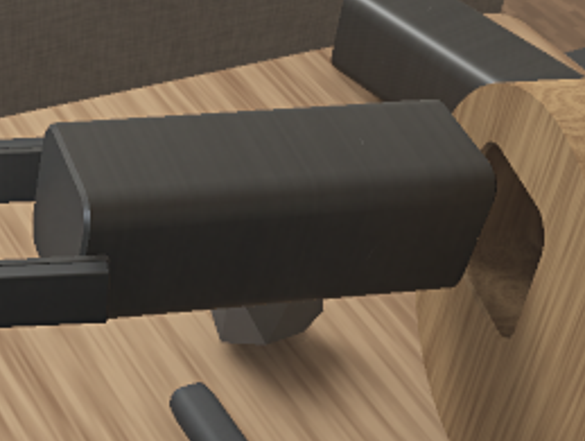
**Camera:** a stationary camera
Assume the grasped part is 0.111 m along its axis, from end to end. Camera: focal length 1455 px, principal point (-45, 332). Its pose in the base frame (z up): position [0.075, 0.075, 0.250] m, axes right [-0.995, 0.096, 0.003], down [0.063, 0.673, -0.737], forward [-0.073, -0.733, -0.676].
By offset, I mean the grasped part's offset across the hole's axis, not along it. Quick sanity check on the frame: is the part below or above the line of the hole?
Above
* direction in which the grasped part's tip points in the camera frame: [0.98, -0.09, 0.20]
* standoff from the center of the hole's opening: 10.1 mm
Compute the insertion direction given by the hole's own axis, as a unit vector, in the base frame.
[-1.00, 0.00, 0.00]
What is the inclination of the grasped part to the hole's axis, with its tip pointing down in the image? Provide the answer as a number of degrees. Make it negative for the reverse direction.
-1
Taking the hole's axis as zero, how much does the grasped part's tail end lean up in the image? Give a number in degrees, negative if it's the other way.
-1
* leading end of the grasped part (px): (445, 193)
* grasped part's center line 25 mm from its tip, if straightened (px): (356, 198)
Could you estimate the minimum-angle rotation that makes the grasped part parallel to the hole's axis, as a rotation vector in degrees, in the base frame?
[0, 4, -6]
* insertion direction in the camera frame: [1.00, -0.06, 0.07]
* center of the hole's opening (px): (496, 241)
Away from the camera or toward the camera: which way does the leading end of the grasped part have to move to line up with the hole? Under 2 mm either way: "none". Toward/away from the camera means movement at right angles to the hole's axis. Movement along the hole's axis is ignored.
toward
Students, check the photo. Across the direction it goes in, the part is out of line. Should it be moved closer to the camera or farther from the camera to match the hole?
Closer
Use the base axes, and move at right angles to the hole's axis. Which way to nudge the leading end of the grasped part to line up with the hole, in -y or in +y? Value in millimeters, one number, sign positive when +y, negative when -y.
15.1
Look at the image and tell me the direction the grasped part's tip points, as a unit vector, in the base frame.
[-0.99, -0.11, -0.07]
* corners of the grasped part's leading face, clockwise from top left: (435, 93), (502, 179), (455, 293), (396, 205)
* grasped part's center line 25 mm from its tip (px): (362, 199)
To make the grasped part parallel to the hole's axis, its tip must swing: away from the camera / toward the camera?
toward
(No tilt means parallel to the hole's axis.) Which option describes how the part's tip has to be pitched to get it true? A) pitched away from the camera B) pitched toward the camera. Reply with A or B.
B
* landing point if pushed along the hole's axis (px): (481, 191)
